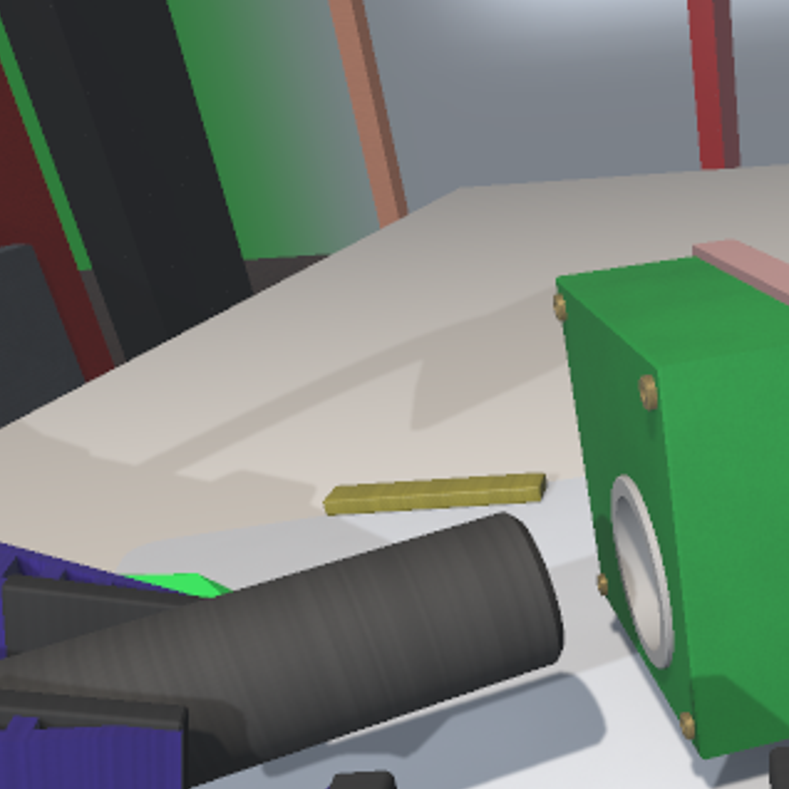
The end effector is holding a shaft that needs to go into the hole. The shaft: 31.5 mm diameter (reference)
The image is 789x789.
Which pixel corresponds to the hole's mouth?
(637, 574)
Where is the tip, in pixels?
(537, 585)
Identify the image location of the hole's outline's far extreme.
(623, 577)
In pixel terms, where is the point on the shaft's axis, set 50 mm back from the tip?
(287, 665)
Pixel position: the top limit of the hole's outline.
(620, 496)
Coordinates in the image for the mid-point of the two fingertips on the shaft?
(205, 702)
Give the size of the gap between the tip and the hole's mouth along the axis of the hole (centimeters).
2.16 cm
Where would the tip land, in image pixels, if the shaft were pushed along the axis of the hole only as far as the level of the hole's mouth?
(641, 564)
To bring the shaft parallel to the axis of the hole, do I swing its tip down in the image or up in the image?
down
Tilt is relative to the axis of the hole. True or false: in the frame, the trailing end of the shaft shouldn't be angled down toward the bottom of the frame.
True
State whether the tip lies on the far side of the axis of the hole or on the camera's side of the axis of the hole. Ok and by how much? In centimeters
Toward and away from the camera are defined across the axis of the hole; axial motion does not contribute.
Unclear from this view: probably between 1.50 cm to the camera's side and 0.30 cm to the camera's side. I'd look again from closer, or from another side.
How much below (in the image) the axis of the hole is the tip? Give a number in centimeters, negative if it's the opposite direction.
-0.20
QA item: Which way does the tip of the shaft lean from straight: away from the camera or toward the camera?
The tip leans 6° away from the camera.
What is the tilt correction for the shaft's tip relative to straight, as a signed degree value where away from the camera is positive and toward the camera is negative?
-6°
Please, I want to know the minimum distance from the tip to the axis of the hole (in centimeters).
0.69 cm
